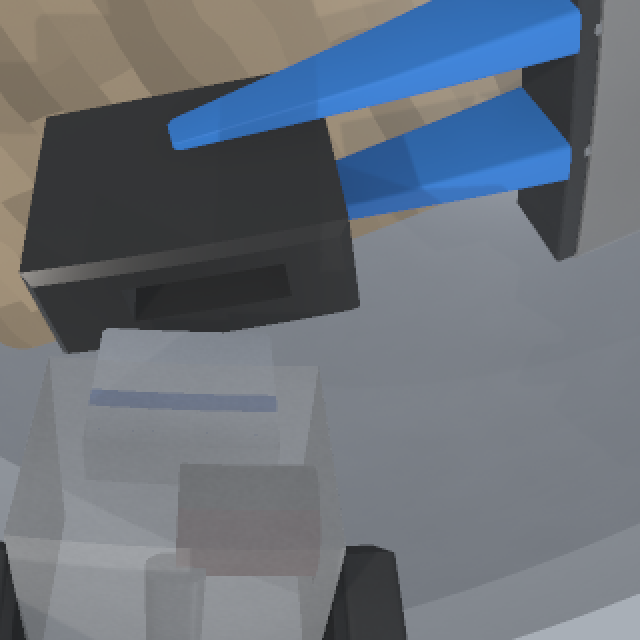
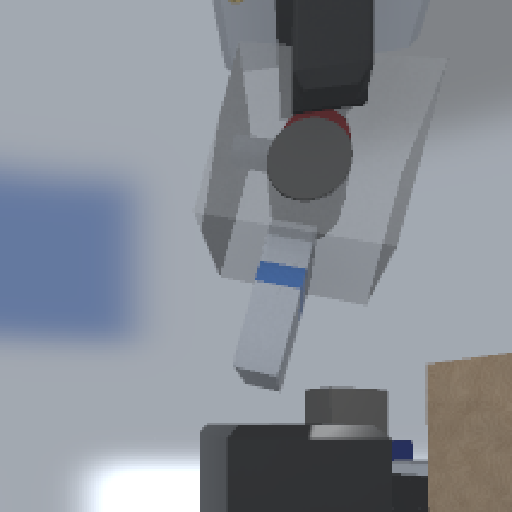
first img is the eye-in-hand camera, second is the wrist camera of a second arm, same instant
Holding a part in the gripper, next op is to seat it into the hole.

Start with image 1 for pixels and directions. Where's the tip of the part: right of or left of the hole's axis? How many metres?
Left, 0.0041 m
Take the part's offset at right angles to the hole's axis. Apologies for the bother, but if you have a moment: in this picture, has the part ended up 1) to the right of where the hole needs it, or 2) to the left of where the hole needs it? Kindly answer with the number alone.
2
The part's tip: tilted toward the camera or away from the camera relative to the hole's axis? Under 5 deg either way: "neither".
Away
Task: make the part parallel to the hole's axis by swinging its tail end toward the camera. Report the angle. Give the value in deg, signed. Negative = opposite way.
-14.9
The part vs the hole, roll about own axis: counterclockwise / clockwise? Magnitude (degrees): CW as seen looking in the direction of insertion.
Clockwise, 14.1 deg
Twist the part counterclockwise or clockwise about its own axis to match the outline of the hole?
Counterclockwise
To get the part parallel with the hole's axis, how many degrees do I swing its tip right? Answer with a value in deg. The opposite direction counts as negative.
-2.2
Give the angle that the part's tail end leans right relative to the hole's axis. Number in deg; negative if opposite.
-2.2
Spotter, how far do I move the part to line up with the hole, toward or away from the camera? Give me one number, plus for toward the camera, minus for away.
+4.3 mm
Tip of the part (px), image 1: [186, 349]
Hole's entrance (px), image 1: [207, 293]
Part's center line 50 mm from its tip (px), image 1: [174, 578]
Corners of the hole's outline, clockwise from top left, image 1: [121, 290], [284, 263], [291, 296], [134, 321]
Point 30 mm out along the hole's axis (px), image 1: [213, 436]
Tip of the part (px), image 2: [259, 380]
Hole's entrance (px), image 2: [280, 424]
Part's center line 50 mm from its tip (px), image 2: [320, 154]
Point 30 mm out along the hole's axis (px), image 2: [280, 277]
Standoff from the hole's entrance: 0.0093 m
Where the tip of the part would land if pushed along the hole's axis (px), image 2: [259, 423]
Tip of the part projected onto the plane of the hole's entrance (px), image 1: [185, 309]
